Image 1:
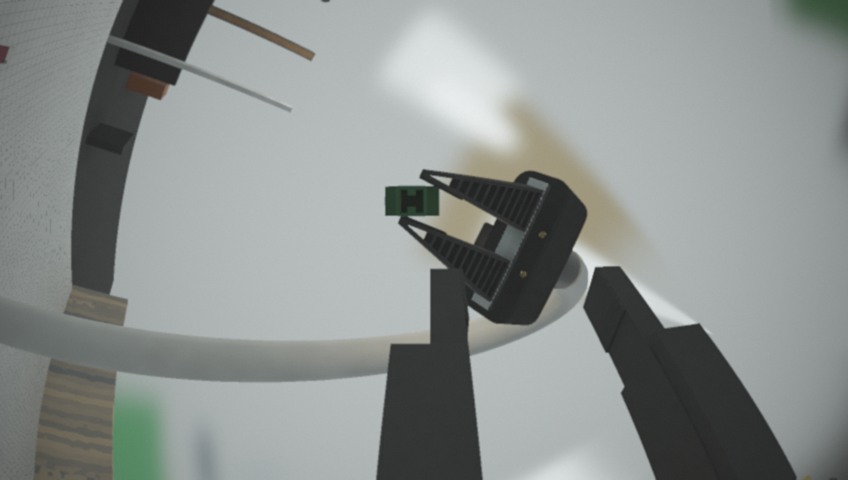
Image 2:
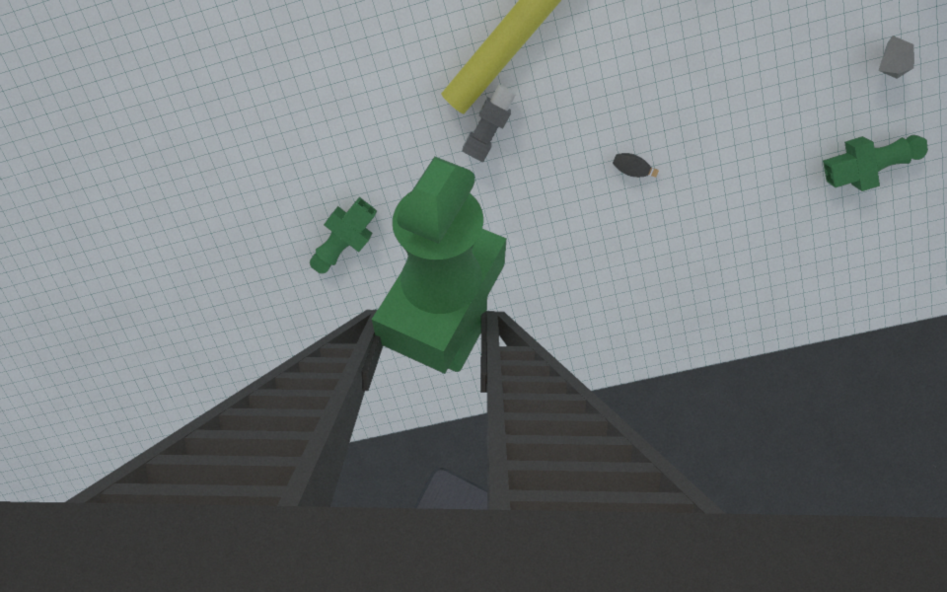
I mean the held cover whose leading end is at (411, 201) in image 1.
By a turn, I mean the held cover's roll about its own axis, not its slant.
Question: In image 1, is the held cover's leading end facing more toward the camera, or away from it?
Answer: Toward

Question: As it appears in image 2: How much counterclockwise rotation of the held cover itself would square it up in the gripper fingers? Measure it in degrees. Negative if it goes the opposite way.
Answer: 25

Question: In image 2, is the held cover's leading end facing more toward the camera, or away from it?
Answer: Away

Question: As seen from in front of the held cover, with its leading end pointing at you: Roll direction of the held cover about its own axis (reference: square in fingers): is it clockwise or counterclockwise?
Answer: Counterclockwise

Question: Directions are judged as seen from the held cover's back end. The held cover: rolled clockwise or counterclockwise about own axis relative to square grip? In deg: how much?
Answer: Clockwise, 25 degrees

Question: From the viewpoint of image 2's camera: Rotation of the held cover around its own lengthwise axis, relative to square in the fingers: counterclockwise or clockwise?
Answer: Clockwise
